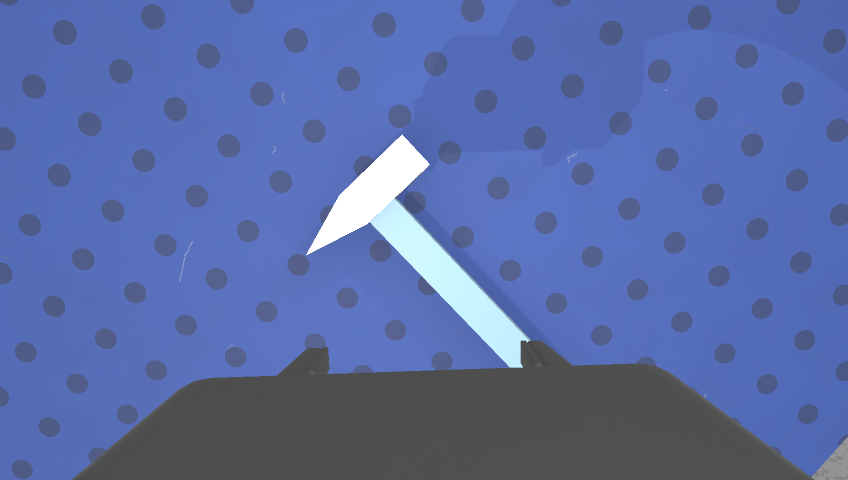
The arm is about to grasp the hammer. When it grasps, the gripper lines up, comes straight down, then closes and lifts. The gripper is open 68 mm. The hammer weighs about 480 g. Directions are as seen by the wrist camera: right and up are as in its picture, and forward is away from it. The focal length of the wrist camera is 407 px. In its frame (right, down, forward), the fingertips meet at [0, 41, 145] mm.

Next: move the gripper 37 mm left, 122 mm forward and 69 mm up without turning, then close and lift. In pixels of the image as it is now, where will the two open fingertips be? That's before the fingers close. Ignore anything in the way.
[316, 198] and [419, 194]

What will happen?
The fingers miss it, and close on air.

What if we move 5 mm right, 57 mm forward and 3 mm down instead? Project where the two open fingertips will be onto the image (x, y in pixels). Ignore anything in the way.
[366, 330] and [503, 325]

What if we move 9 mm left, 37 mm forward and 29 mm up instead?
[329, 269] and [481, 264]
